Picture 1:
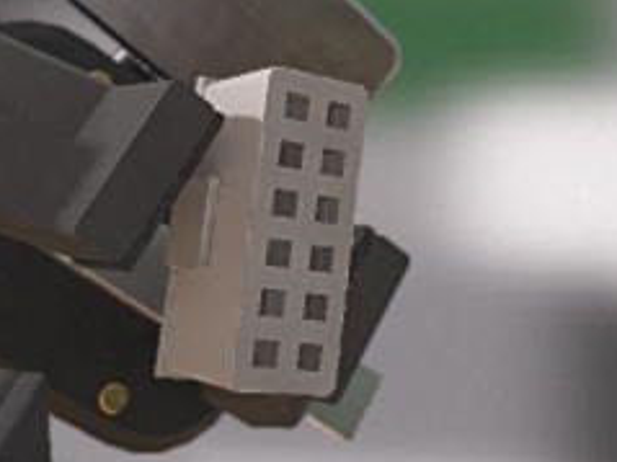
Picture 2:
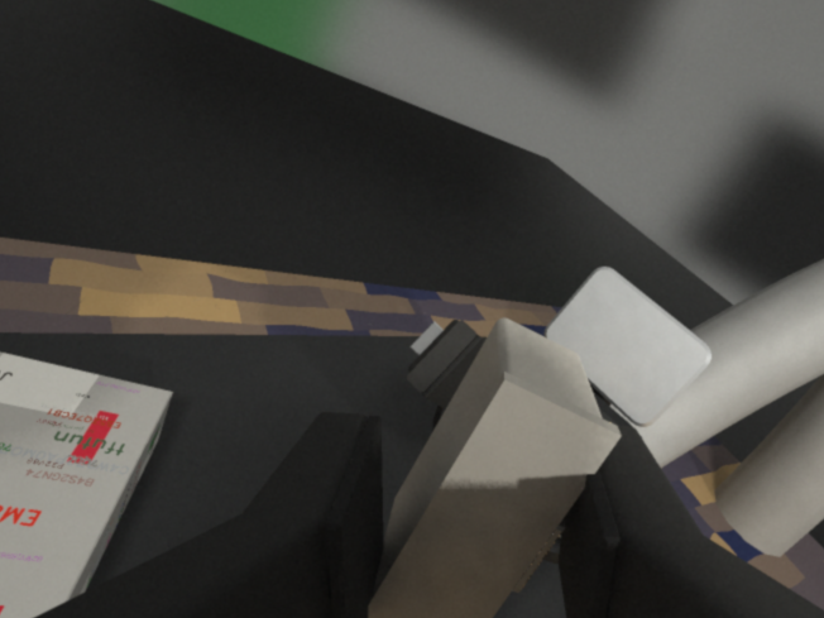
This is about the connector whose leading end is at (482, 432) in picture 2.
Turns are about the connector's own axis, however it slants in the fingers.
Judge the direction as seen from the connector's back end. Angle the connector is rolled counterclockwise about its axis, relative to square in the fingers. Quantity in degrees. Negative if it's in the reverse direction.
-25
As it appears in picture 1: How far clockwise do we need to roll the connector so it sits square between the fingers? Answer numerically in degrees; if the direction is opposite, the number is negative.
+25
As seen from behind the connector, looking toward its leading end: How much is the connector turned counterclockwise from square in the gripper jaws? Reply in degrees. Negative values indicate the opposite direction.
-25
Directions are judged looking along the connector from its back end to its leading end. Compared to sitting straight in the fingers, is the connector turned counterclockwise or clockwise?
clockwise
